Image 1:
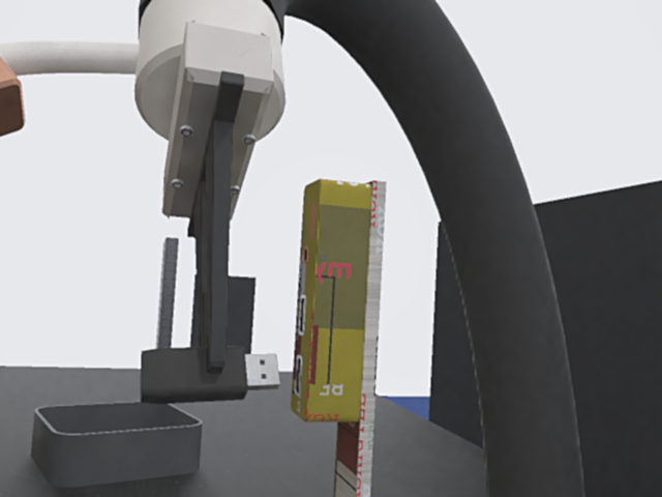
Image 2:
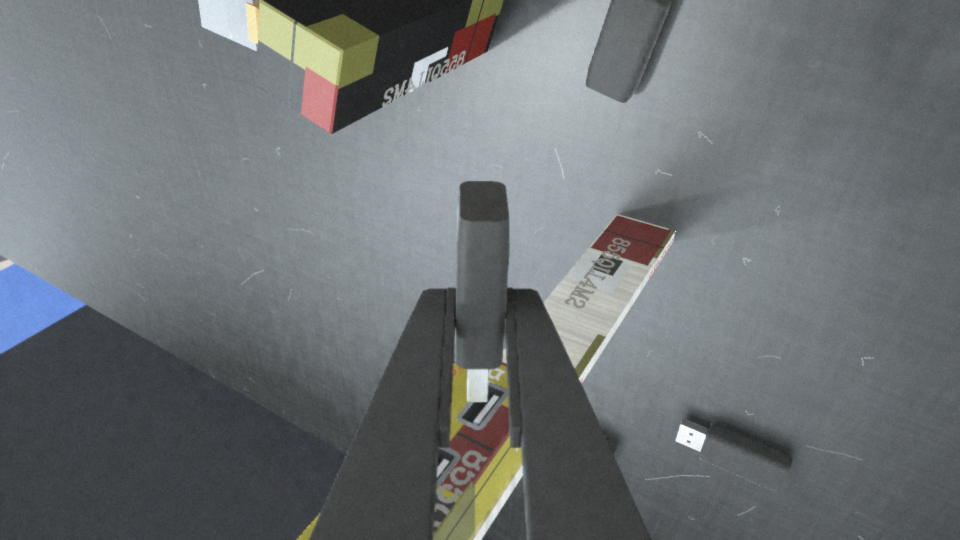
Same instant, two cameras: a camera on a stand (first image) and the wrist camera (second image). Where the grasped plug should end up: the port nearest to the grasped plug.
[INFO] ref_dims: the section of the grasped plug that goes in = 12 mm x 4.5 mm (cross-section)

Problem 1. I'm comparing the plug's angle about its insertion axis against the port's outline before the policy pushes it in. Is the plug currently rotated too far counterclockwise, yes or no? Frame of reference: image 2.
Yes.

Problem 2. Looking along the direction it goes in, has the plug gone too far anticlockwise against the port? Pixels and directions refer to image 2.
Yes

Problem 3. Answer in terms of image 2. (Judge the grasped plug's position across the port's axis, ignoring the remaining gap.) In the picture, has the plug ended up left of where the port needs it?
Yes

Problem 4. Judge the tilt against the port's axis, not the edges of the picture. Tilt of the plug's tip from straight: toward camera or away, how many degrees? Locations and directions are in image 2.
Toward, 2.5°

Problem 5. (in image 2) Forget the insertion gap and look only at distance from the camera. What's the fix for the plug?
Move it away from the camera.

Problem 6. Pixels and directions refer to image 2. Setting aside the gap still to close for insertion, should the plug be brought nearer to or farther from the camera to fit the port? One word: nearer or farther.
farther
